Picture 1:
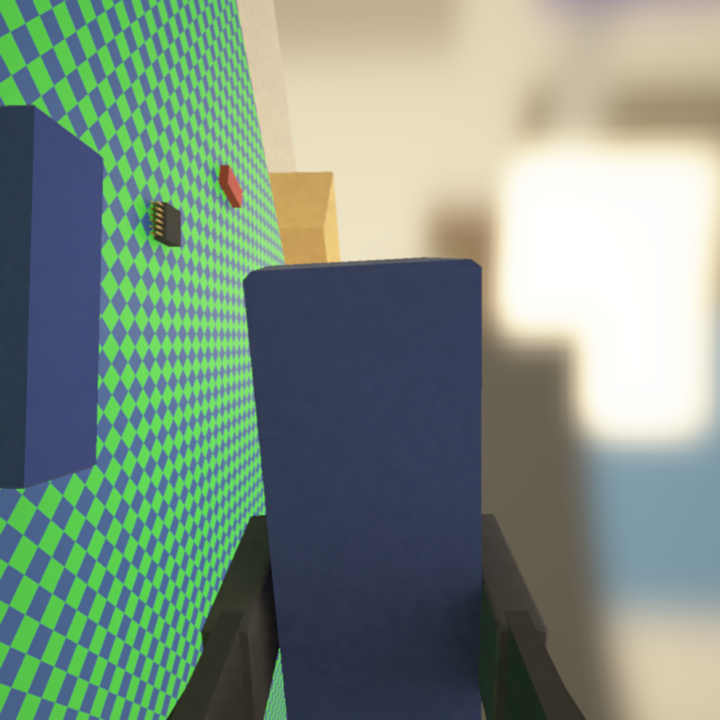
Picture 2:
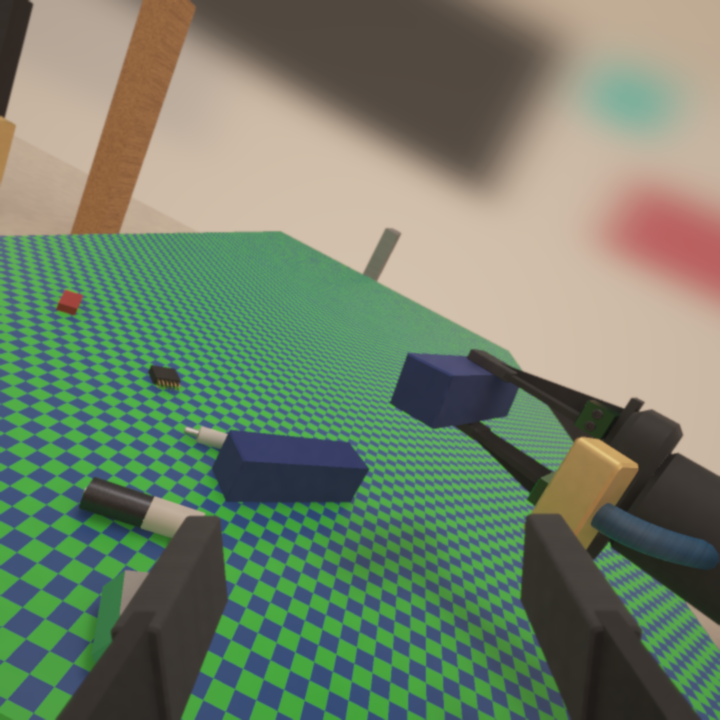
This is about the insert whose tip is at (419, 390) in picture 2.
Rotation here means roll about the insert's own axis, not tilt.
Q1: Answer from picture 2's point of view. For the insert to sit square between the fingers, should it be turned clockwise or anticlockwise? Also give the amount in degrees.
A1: 6° clockwise

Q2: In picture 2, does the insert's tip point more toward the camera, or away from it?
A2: Toward

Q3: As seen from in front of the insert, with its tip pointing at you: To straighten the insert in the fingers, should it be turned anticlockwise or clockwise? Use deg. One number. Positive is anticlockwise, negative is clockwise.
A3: -6
